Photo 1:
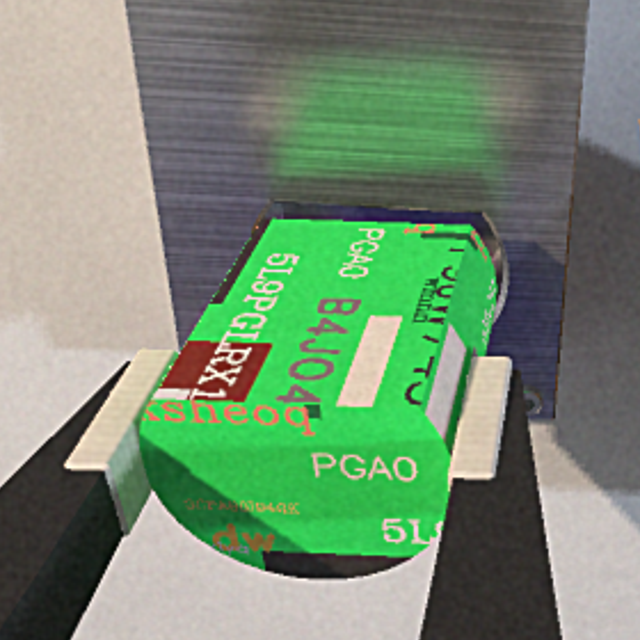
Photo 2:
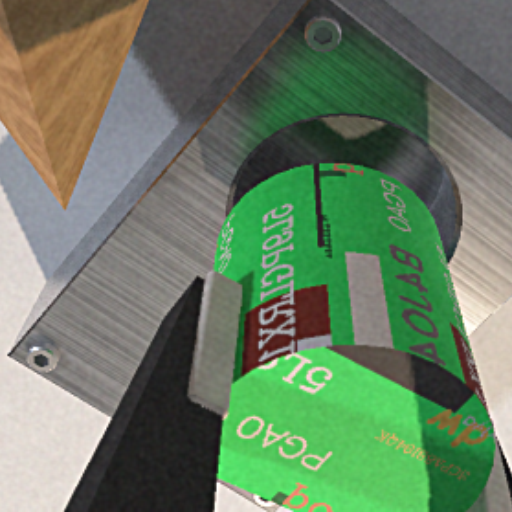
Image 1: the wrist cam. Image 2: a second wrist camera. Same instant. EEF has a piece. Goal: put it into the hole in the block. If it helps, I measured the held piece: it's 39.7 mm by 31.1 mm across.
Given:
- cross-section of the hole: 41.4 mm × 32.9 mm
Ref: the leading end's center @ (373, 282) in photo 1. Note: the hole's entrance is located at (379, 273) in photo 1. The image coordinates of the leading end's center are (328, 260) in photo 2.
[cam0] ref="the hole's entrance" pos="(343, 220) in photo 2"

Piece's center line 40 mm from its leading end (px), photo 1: (303, 460)
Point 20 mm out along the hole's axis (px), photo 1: (361, 347)
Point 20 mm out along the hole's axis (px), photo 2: (343, 287)
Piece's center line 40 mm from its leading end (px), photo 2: (343, 447)
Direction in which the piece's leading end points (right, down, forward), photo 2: [-0.04, -0.42, 0.91]
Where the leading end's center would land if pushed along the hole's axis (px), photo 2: (329, 233)
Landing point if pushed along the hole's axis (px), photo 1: (380, 254)
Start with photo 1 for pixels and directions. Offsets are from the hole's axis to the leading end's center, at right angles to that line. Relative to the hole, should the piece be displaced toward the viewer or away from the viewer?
Away from the viewer
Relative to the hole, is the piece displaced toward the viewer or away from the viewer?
Toward the viewer
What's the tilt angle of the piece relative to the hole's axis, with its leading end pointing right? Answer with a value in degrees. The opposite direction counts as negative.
5
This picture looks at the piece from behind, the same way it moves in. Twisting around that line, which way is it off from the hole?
Counterclockwise.
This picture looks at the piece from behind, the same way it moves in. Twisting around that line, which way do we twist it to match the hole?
Clockwise.
